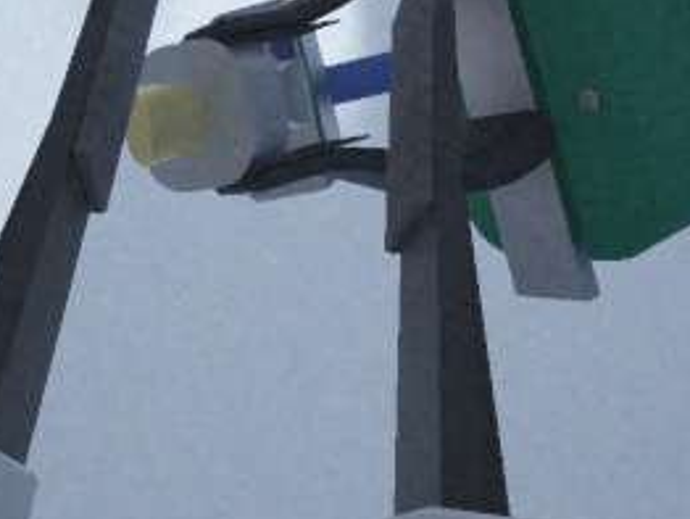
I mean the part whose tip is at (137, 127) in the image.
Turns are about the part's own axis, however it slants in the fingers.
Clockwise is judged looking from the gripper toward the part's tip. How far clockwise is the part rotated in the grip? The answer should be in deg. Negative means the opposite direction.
-3
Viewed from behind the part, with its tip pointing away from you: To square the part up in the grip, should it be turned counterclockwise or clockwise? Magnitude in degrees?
clockwise, 3°
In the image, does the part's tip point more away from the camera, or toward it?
toward
